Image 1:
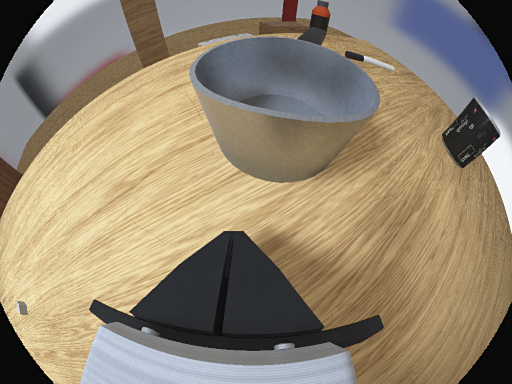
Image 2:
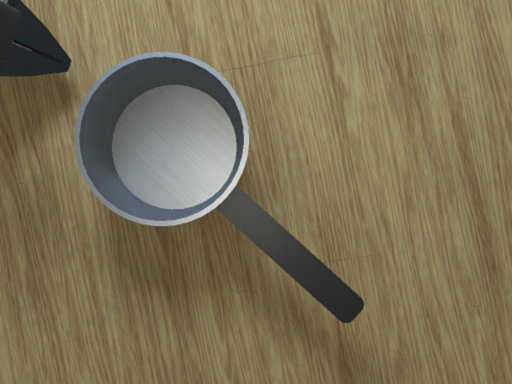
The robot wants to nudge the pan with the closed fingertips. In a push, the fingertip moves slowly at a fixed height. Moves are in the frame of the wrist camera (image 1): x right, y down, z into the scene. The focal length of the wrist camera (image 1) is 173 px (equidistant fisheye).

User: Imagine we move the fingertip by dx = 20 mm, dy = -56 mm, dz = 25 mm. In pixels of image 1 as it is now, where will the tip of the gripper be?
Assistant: (269, 143)

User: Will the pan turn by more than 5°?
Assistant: No.
